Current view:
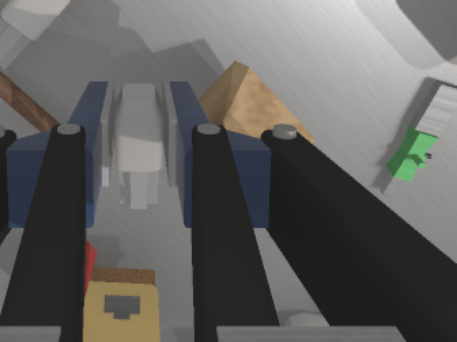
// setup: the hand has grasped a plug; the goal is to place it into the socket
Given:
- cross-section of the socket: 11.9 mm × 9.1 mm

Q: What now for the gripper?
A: Swing the plug's rear end 4° right and 3° away from the camera, pivoting on its leading end. Move the plug 2.3 mm left and 3.0 mm towards the camera. Then slide it straight in.
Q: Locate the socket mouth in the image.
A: (122, 304)
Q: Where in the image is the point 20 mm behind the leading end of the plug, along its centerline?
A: (138, 144)
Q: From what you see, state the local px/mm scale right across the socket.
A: 3.0
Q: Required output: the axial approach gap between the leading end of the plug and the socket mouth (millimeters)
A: 42.8
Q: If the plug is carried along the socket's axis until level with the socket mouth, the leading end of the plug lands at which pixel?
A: (129, 297)
